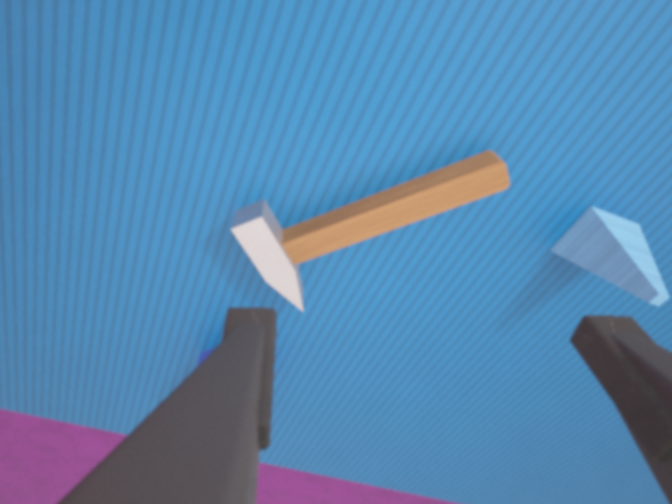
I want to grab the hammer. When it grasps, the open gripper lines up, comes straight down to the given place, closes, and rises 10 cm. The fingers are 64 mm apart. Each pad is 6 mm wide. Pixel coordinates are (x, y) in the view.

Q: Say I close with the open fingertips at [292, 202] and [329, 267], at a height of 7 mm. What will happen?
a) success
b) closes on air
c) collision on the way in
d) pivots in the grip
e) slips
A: a
